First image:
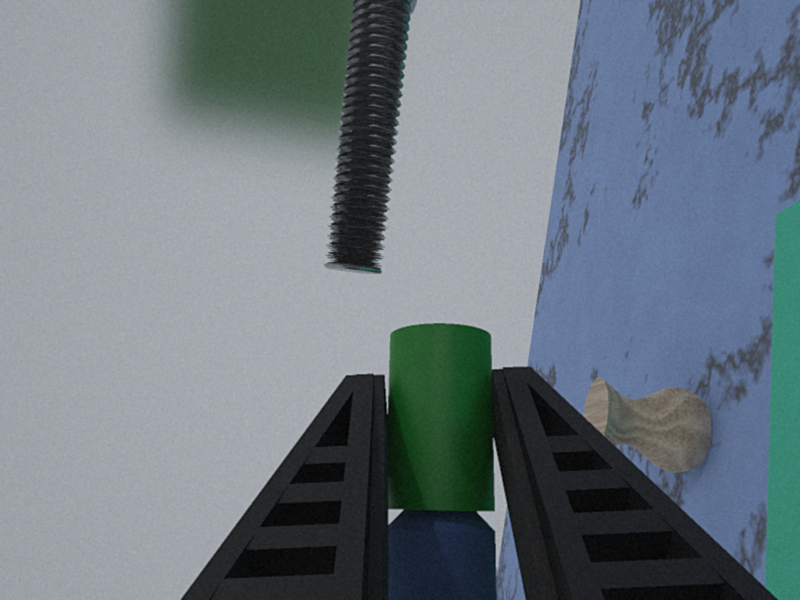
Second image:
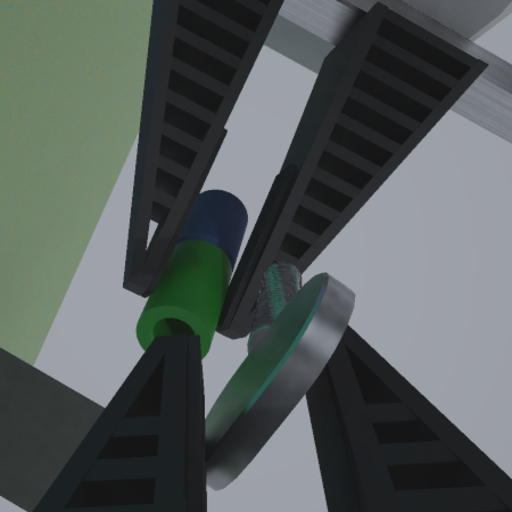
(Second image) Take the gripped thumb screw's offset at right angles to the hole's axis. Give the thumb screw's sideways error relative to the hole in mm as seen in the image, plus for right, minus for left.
+12 mm
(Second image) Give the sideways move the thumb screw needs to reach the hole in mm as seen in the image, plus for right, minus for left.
-12 mm
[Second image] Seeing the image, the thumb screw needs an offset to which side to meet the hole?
The left
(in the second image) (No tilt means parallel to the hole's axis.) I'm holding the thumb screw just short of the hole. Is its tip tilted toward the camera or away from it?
Away from the camera.
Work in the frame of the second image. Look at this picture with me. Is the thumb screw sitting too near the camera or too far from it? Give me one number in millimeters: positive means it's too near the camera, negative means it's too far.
+15 mm
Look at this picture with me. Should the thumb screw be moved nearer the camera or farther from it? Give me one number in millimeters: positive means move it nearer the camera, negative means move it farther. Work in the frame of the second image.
-15 mm
